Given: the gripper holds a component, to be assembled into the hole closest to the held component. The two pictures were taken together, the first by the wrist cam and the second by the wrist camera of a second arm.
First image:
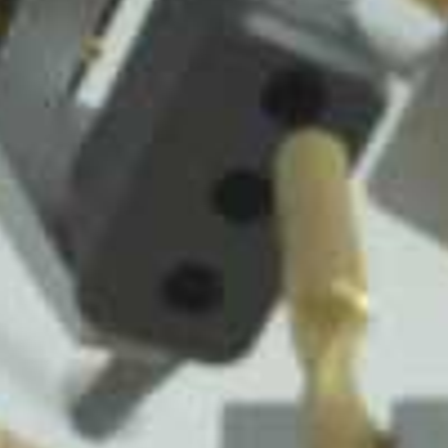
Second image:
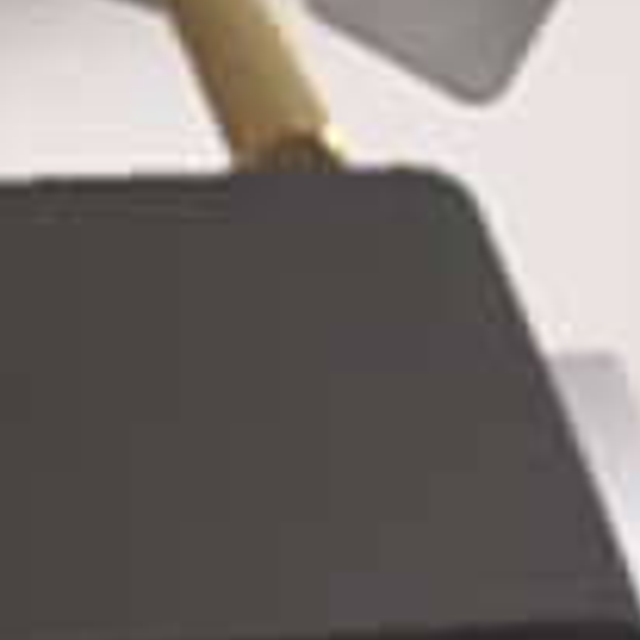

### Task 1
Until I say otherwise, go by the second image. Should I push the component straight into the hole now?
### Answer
Not yet. Swing the component's tail end 4.6° right and 4.2° toward the camera, pivoting on its leading end. Shift the component 1.9 mm toward the camera. Then push it straight in.
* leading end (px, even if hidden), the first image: [310, 159]
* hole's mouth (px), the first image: [294, 100]
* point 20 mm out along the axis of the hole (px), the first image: [320, 168]
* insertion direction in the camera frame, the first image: [-0.11, -0.44, 0.89]
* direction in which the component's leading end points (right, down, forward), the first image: [0.00, -0.45, 0.89]
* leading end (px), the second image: [295, 170]
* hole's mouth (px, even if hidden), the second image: [339, 321]
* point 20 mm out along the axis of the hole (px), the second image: [288, 153]
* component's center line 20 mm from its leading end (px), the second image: [239, 58]
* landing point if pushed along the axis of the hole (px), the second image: [348, 343]
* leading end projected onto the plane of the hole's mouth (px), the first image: [284, 90]
